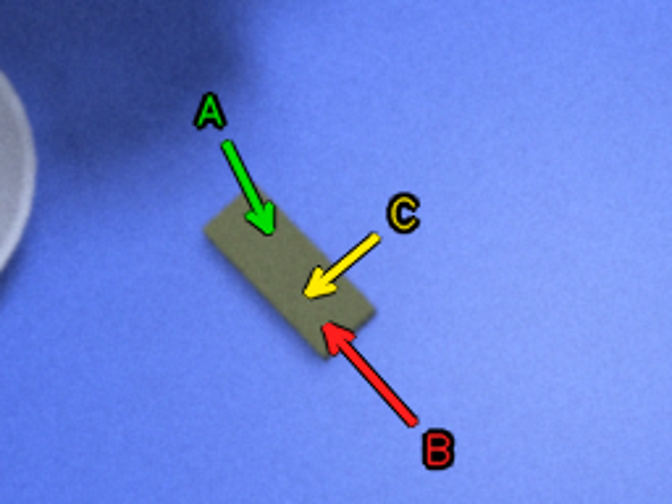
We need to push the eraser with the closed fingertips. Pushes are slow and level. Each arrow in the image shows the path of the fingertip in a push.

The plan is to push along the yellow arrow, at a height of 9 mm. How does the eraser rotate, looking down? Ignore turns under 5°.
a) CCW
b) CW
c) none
b
